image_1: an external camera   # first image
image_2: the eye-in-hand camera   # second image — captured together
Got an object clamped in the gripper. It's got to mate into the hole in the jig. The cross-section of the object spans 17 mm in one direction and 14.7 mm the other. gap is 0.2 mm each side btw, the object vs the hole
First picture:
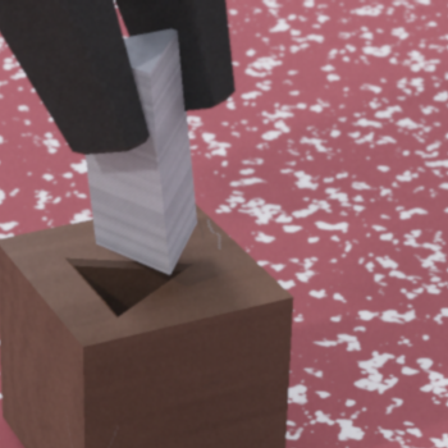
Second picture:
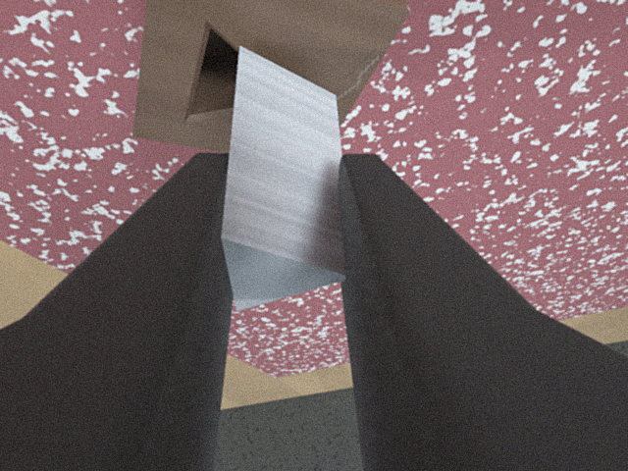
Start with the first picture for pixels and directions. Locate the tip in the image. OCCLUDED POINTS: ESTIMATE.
[154, 246]
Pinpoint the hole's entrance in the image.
[124, 279]
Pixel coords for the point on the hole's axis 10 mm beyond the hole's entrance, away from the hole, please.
[124, 223]
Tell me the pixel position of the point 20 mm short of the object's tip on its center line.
[142, 134]
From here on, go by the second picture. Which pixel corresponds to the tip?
[275, 94]
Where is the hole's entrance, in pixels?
[230, 86]
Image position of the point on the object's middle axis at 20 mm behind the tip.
[273, 188]
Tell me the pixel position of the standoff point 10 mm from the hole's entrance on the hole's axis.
[231, 131]
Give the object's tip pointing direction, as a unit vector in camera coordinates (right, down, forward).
[-0.04, -0.82, 0.58]
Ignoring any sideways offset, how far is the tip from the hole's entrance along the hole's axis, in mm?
3.0 mm
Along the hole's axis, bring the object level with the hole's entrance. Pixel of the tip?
[274, 82]
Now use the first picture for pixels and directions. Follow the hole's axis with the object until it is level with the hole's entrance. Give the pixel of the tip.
[154, 262]
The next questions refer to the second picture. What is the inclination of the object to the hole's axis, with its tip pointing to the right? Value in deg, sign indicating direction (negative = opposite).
4
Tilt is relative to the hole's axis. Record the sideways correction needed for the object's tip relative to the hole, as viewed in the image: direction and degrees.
Left, 4°
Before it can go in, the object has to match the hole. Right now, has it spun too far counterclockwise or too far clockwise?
counterclockwise
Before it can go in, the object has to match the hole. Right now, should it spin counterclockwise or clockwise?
clockwise
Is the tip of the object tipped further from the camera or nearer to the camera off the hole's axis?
further
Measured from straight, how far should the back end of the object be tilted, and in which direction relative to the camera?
4°, away from the camera
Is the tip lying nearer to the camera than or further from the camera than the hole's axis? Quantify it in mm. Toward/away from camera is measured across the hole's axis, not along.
0.7 mm nearer
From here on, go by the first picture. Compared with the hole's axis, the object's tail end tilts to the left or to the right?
left
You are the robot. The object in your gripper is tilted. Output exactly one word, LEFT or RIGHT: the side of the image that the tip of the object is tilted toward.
RIGHT
